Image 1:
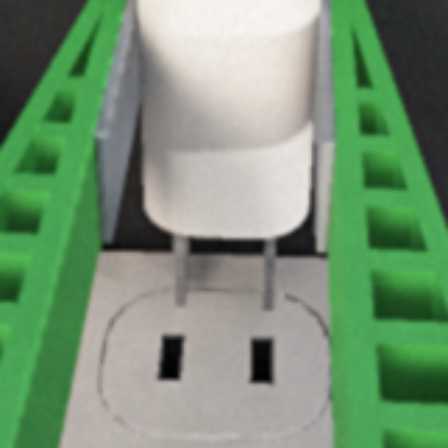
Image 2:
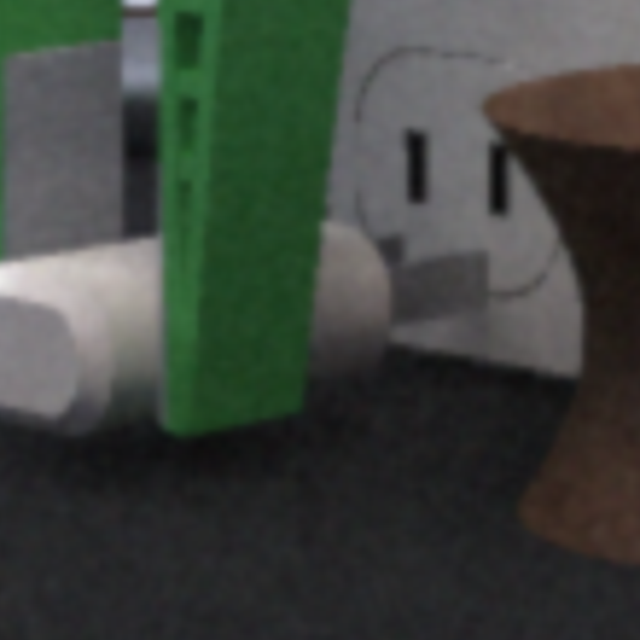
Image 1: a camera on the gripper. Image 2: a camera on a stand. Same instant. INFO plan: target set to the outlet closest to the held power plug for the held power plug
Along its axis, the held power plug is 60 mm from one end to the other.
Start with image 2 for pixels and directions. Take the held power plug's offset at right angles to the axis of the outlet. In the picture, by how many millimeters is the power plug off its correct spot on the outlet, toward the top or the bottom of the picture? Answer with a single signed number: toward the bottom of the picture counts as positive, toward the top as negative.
+10.0 mm

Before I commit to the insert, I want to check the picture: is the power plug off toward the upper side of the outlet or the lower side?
It's off toward the lower side in the picture.

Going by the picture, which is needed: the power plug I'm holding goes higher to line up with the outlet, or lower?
higher

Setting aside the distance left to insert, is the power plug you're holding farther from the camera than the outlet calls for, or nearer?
Farther

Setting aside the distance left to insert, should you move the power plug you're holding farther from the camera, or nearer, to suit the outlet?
Nearer
